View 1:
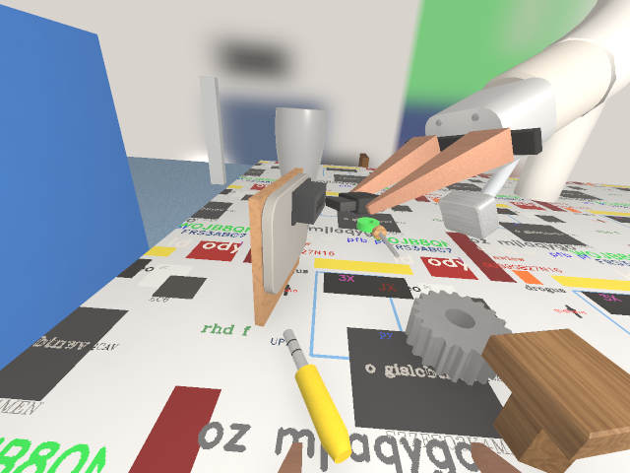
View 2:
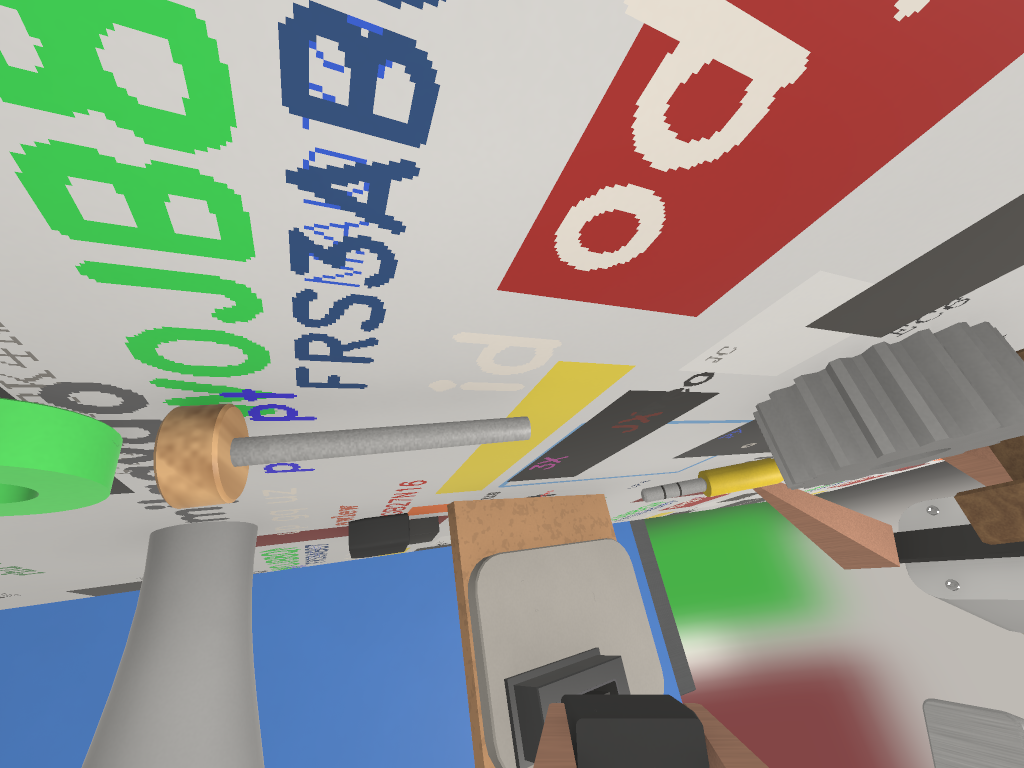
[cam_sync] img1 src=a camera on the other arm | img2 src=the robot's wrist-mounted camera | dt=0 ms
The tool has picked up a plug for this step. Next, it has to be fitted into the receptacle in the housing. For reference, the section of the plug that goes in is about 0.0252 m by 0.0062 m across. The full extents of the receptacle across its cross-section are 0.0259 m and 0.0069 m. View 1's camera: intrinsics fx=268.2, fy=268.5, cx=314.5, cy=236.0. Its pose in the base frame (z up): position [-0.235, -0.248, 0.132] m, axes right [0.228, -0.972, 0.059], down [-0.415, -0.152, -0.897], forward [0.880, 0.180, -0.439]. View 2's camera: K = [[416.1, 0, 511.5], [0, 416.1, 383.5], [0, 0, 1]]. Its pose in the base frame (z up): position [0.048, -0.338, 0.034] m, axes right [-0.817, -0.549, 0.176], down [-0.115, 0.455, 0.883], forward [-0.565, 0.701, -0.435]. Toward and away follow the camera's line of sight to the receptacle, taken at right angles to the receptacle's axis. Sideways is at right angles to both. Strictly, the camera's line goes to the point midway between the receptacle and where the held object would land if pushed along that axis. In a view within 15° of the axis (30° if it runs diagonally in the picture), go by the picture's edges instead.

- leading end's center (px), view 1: (332, 204)
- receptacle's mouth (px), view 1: (320, 202)
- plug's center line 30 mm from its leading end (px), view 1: (369, 201)
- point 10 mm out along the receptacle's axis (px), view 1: (334, 204)
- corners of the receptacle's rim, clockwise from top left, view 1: (324, 192), (323, 201), (316, 213), (316, 203)
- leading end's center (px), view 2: (609, 707)
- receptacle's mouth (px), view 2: (590, 705)
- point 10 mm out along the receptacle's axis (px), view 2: (613, 708)
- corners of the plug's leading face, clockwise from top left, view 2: (566, 694), (649, 694), (652, 720), (568, 719)
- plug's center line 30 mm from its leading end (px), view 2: (637, 741)
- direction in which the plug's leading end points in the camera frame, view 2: [-0.01, 0.43, 0.90]
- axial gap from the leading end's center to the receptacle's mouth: 8.4 mm
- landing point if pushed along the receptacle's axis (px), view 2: (590, 704)
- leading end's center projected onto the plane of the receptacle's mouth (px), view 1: (320, 202)
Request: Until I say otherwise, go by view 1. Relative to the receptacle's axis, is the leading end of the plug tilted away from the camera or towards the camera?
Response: towards
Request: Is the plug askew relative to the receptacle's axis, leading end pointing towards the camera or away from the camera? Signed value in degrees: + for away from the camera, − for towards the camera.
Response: -32
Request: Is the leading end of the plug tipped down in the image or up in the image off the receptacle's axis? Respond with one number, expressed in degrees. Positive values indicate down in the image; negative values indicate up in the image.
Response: 11
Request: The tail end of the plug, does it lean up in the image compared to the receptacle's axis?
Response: yes
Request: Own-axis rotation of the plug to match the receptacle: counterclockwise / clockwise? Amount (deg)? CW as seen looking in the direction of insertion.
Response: counterclockwise, 10°
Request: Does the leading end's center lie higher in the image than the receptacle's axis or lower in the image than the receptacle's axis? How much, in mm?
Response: lower, 0.2 mm
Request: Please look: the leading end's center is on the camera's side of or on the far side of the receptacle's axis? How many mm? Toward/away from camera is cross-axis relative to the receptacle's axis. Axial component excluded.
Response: 0.0 mm
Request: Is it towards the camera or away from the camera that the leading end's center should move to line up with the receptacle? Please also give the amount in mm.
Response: 0.0 mm
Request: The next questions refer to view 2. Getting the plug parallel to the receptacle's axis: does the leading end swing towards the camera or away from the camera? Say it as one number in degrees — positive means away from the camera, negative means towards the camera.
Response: -32
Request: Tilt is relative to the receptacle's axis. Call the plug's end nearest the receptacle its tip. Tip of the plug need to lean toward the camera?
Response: Yes
